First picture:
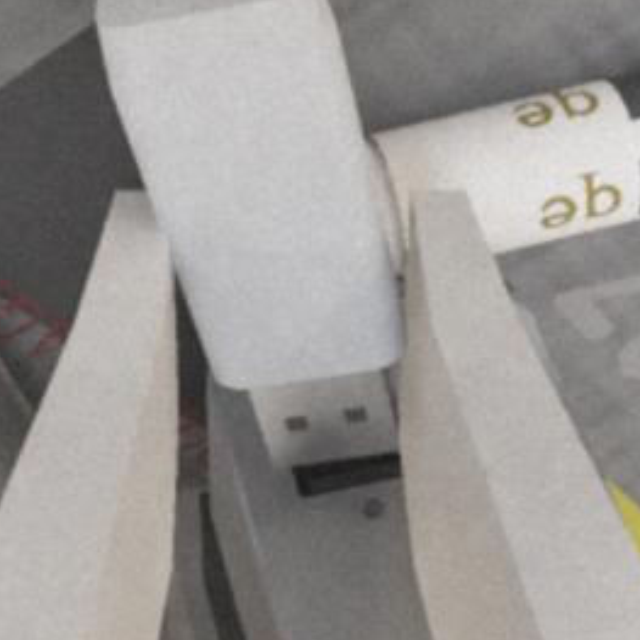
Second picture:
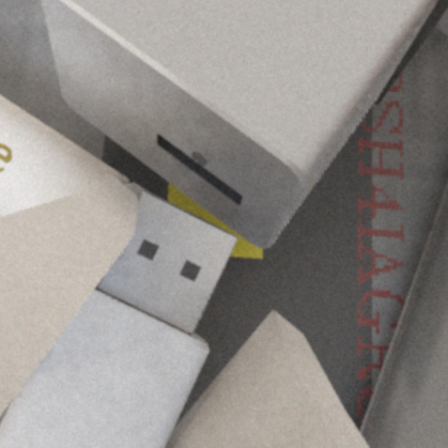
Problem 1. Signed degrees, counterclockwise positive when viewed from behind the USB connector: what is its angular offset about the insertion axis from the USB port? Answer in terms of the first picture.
-13.8
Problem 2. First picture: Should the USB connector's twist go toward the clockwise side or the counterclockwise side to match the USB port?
counterclockwise
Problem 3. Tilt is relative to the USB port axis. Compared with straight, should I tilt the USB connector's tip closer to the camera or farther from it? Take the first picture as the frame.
Farther from the camera.
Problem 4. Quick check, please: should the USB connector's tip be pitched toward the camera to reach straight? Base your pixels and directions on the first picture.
No
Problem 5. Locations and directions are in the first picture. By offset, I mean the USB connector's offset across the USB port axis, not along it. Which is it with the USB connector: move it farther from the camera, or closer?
Move it farther from the camera, 0.9 mm.
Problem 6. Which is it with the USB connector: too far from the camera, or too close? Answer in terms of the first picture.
Too close to the camera, 0.9 mm.
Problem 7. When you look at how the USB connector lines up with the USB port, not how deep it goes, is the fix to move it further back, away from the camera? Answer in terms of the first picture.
Yes
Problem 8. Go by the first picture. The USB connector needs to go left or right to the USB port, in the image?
Right
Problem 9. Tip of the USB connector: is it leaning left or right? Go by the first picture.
Right.
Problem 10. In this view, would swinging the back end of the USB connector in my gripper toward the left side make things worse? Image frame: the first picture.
Yes
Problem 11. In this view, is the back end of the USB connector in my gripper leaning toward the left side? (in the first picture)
Yes
